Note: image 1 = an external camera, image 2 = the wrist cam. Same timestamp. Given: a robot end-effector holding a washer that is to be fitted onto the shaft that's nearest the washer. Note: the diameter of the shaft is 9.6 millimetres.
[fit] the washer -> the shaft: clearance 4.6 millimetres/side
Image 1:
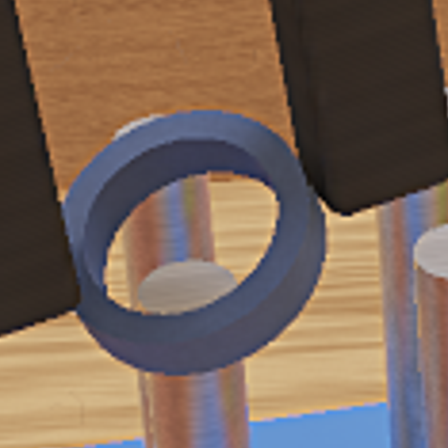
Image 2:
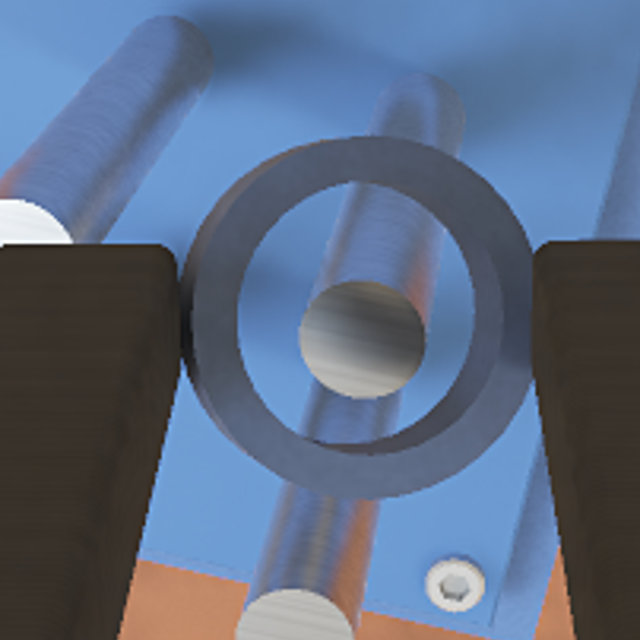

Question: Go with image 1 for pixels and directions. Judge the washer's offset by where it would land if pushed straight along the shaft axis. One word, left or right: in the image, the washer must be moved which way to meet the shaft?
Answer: left

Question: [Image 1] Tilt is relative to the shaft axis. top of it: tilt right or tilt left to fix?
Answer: right

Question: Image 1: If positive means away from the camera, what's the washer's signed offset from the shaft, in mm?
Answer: -4.4 mm

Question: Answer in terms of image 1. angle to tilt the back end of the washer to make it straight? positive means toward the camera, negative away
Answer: -23°

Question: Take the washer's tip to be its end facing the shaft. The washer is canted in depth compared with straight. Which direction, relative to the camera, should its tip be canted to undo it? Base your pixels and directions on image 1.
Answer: Toward the camera

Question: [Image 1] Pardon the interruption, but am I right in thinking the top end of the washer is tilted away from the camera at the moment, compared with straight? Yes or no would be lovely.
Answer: No
